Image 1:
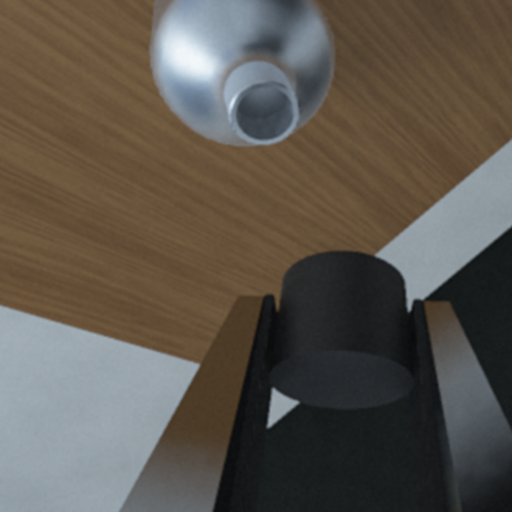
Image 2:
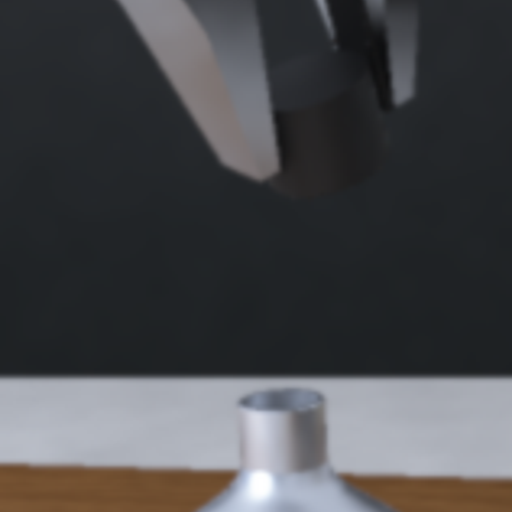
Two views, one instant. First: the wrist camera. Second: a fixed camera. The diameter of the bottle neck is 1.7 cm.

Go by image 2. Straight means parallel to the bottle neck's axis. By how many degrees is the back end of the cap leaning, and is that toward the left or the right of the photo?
12°, toward the left.
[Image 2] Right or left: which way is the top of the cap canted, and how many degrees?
Left, 12 degrees
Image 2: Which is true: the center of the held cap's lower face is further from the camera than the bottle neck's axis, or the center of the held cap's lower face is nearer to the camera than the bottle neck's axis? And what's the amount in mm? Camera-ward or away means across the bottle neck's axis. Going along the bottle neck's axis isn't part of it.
Nearer, 8.3 mm
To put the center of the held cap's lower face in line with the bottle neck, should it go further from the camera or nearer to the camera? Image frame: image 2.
Further
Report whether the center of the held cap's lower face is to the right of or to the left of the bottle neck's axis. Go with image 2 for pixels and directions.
Right
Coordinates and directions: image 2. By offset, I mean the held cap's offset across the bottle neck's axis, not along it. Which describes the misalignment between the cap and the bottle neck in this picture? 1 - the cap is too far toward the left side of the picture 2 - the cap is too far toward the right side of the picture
2
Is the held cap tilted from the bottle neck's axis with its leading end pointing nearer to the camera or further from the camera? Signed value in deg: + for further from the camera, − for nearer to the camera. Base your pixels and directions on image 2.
+16
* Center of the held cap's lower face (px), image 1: [343, 286]
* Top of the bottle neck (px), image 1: [265, 114]
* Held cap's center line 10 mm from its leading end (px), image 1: [342, 337]
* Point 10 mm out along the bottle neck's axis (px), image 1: [272, 135]
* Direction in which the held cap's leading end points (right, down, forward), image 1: [0.03, -0.72, 0.69]
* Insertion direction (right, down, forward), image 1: [-0.28, -0.59, 0.75]
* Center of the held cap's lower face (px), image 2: [330, 166]
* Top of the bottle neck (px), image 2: [280, 399]
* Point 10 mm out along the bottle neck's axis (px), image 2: [277, 349]
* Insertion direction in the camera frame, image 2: [0.10, 0.94, 0.32]
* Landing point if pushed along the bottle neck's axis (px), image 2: [342, 406]
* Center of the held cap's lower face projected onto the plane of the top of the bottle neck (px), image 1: [293, 156]
